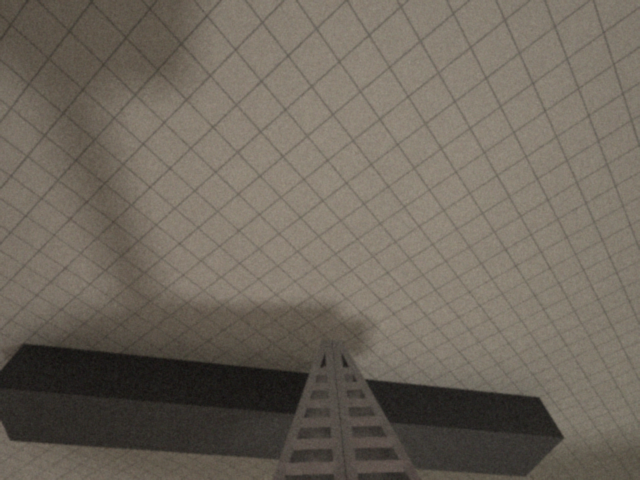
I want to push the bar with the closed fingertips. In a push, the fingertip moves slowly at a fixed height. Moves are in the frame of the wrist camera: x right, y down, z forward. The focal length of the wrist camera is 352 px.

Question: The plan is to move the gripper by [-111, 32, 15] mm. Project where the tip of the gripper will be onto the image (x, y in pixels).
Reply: [78, 406]

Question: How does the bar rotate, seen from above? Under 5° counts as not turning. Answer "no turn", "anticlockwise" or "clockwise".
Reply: anticlockwise

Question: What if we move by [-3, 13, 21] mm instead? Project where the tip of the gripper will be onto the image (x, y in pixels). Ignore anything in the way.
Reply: [322, 358]

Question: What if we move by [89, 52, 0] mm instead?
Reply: [555, 474]
